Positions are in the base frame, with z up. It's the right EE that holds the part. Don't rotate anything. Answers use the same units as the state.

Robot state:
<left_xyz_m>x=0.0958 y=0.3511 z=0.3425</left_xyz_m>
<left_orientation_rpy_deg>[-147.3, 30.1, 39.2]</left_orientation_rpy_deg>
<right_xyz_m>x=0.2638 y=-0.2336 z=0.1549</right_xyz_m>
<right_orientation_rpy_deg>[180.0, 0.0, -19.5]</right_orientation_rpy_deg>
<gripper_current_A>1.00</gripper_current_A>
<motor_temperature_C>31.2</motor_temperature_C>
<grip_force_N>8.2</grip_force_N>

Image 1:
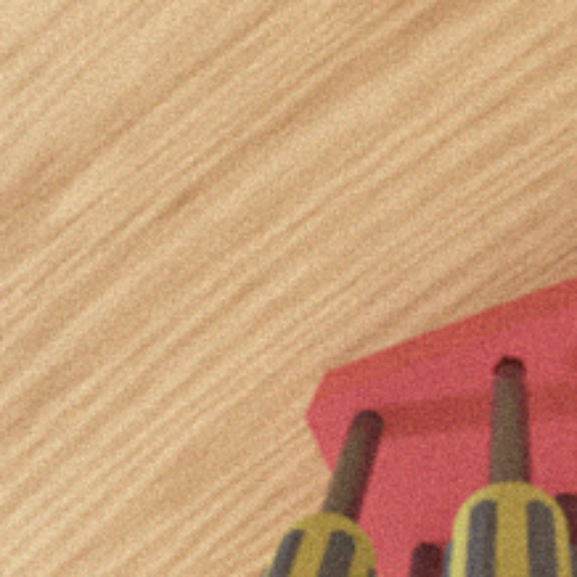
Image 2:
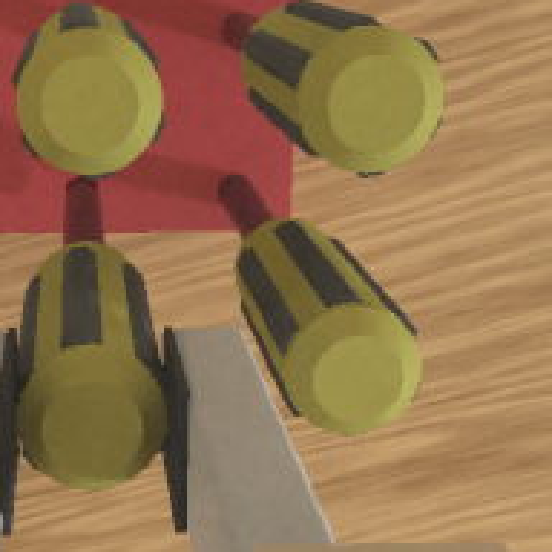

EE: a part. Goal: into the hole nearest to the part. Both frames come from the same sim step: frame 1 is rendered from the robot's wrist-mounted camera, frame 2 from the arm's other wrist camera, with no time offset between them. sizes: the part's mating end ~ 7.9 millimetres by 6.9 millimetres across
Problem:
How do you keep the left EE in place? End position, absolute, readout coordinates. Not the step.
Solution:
x=0.0958 y=0.3511 z=0.3425
